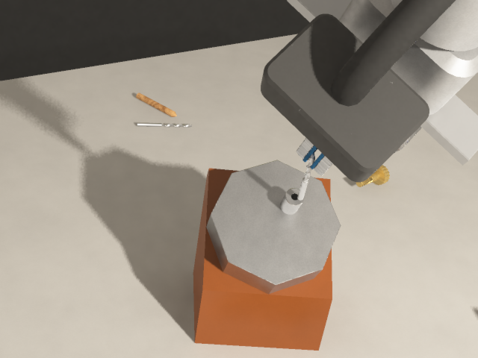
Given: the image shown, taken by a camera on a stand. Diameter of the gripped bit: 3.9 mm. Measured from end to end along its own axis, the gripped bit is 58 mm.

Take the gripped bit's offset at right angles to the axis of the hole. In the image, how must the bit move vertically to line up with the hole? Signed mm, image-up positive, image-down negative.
+1.7 mm
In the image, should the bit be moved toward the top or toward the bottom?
Top
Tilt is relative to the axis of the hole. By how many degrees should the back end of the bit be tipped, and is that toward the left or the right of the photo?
6°, toward the right.
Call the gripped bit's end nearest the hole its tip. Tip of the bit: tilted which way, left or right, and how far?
6° to the right
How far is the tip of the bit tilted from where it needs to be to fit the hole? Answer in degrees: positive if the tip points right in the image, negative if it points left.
+6°
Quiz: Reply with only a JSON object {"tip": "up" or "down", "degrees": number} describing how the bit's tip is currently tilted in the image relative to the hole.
{"tip": "down", "degrees": 3}
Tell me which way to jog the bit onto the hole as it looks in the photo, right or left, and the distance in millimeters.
Left, 2.8 millimeters
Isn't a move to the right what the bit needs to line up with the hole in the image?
No
